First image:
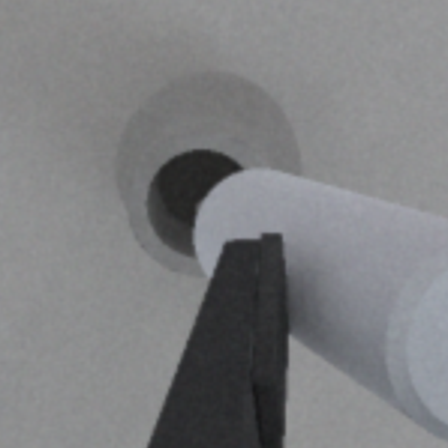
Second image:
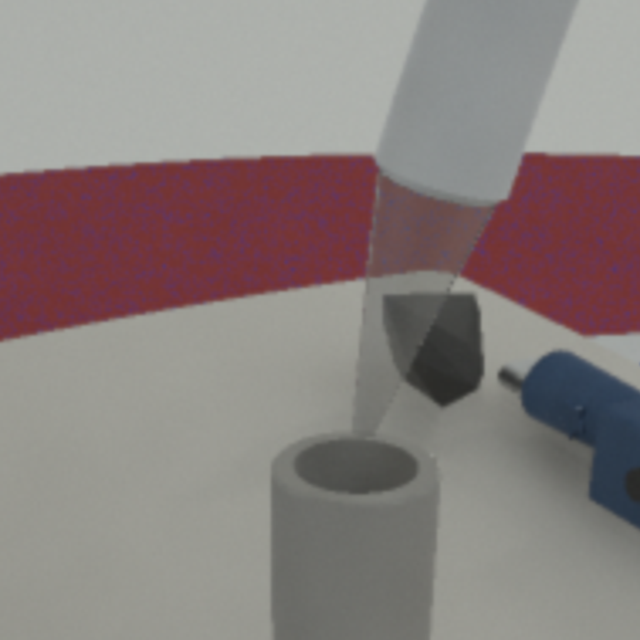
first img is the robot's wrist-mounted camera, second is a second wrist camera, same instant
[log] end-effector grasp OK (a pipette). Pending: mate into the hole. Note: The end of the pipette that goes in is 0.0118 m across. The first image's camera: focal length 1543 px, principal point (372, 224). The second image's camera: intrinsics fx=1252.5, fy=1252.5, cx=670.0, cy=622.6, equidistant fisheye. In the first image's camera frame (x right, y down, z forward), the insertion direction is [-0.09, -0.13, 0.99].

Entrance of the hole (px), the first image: (202, 204)
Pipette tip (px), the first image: (206, 209)
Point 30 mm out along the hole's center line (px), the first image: (195, 238)
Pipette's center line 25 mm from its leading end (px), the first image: (253, 231)
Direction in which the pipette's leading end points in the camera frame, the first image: [-0.29, -0.10, 0.95]
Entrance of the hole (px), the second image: (356, 465)
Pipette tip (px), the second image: (362, 432)
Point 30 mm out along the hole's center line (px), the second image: (372, 182)
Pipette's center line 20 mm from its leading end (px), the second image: (416, 251)
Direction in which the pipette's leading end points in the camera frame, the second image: [-0.36, 0.81, 0.46]
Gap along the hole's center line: 3.9 mm
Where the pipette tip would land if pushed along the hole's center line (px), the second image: (361, 466)
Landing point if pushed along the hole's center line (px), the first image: (207, 205)
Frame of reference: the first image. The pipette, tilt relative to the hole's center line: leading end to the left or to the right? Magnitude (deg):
12° left
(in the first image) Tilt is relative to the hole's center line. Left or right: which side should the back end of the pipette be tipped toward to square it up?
Left
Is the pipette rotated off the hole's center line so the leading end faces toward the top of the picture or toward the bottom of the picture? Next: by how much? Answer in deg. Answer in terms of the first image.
1° down
